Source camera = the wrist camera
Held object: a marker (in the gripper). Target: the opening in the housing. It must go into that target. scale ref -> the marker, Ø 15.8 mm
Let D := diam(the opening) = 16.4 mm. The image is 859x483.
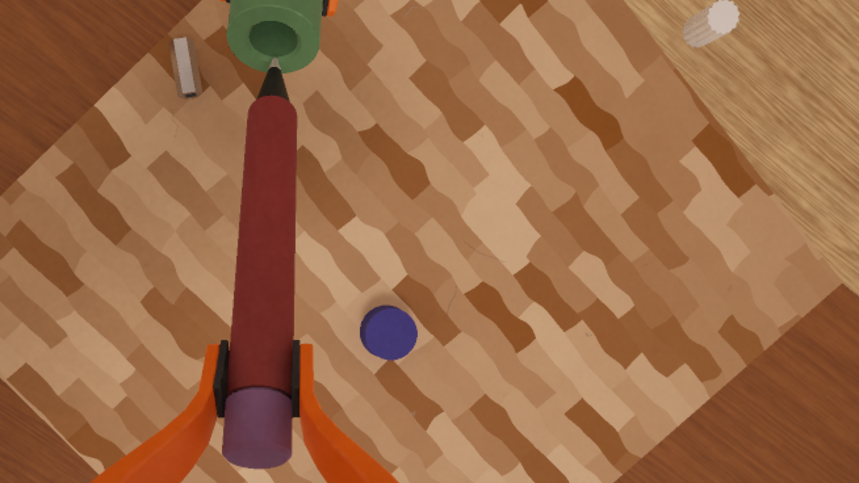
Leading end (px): x=275, y=59
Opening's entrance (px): x=273, y=42
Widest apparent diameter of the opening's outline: 49 px
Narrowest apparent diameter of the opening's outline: 35 px
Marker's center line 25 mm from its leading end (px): x=272, y=107
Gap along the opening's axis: 2.1 mm
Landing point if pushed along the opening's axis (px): x=275, y=54

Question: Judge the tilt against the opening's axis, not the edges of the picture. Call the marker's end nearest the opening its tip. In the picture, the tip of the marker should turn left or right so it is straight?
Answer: right

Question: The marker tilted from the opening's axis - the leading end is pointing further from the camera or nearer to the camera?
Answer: Further

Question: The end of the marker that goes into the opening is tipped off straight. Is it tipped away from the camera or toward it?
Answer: away

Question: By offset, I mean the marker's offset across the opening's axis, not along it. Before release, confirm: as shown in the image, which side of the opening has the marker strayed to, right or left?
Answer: Right

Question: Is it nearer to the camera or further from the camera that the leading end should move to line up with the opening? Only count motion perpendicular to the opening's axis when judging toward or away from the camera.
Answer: Nearer
